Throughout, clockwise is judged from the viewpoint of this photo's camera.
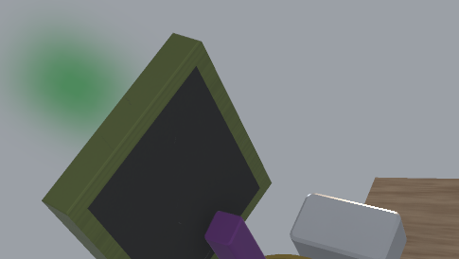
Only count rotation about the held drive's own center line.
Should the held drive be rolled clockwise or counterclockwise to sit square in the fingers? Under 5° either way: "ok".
counterclockwise
